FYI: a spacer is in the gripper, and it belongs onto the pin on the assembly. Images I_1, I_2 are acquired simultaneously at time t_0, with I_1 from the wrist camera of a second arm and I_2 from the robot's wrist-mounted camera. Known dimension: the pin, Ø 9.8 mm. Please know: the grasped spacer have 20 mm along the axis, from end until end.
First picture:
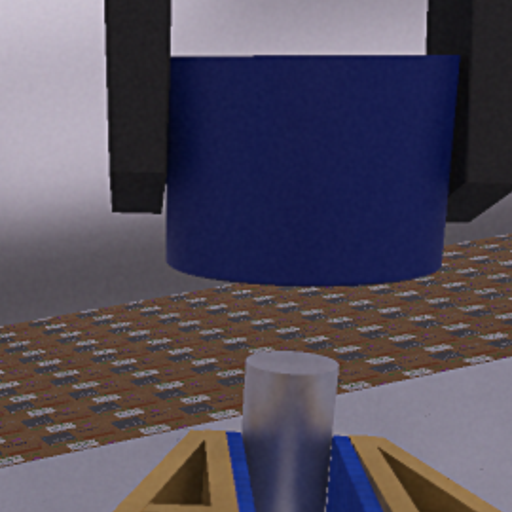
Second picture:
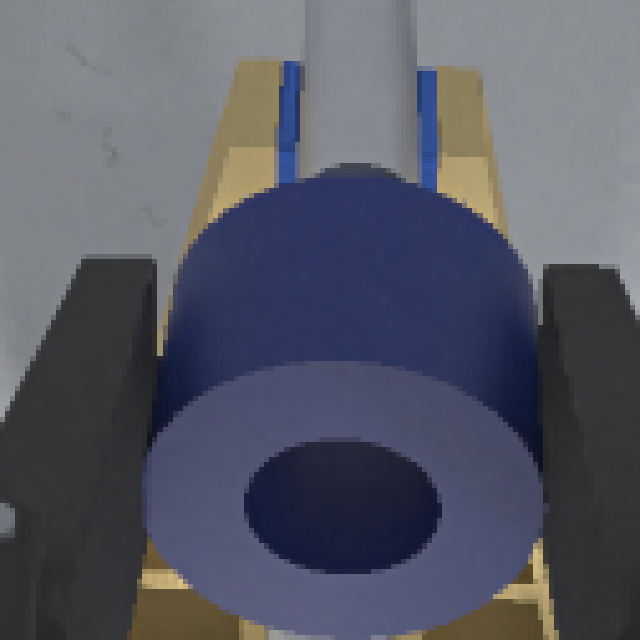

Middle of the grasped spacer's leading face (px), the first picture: [301, 263]
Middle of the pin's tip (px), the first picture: [292, 362]
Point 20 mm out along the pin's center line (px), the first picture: [307, 167]
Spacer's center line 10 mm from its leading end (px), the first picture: [306, 161]
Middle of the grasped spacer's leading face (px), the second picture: [354, 317]
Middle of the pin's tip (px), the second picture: [357, 211]
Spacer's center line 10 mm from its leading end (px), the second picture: [348, 409]
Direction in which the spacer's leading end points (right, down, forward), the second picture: [0.02, -0.66, 0.75]
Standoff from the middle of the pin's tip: 10.7 mm
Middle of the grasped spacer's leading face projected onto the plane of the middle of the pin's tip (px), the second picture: [356, 226]
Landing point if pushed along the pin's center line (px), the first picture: [293, 365]

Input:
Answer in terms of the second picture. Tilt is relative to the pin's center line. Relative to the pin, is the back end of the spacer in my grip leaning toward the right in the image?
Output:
No

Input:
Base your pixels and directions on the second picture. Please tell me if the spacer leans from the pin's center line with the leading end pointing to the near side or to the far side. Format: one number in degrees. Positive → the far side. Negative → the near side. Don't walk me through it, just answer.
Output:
+0.9

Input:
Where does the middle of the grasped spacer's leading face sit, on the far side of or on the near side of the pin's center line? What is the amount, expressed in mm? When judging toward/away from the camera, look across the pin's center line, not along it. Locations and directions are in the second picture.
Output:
1.5 mm to the far side
